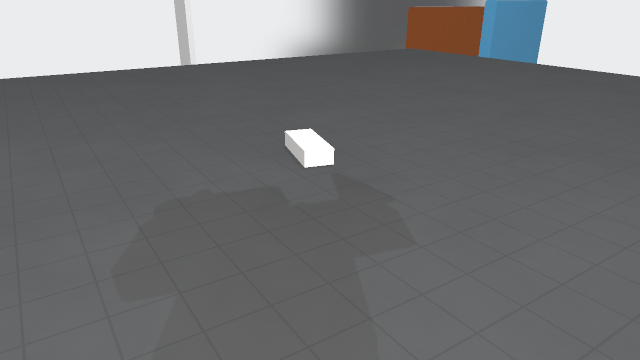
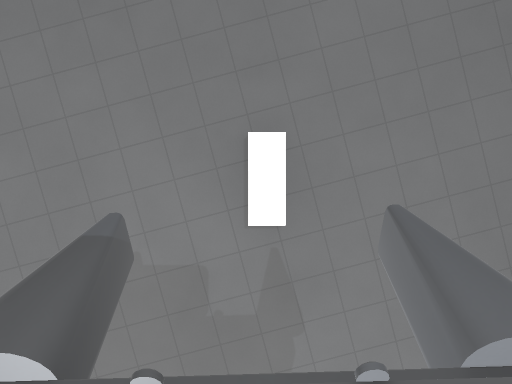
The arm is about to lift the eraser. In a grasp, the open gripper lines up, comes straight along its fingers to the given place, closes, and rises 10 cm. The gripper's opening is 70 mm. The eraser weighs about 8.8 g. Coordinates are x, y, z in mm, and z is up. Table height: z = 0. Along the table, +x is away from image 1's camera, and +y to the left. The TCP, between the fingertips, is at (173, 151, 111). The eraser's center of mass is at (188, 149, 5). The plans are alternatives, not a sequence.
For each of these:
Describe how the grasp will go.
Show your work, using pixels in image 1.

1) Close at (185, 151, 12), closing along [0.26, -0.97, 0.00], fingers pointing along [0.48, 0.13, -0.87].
Open fingertips: (252, 142) and (353, 135)
Their height above the table: 12 mm
Way in: clear.
The fingers overlap it by 4 mm from their tips.
Width at the pads: 19 mm
Once gripped, the pads press on it head-on.
Weight: about 8.8 g
Center of mass: (308, 146)
The pads can hold that.
Answer: It's held firmly, and lifts cleanly.

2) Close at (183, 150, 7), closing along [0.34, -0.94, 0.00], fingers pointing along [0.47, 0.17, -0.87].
Open fingertips: (255, 151) and (353, 141)
Their height above the table: 7 mm
Way in: clear.
The fingers overlap it by 9 mm from their tips.
Width at the pads: 20 mm
Once gripped, the pads press on it head-on.
Weight: about 8.8 g
Center of mass: (308, 146)
The pads can hold that.
Answer: It's held firmly, and lifts cleanly.

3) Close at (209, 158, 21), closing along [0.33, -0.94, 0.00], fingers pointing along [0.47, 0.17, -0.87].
Open fingertips: (247, 120) and (340, 112)
Their height above the table: 21 mm
Way in: clear.
Between the pads: nothing. They close 7 mm short of it.
Answer: The fingers miss it, and close on air.
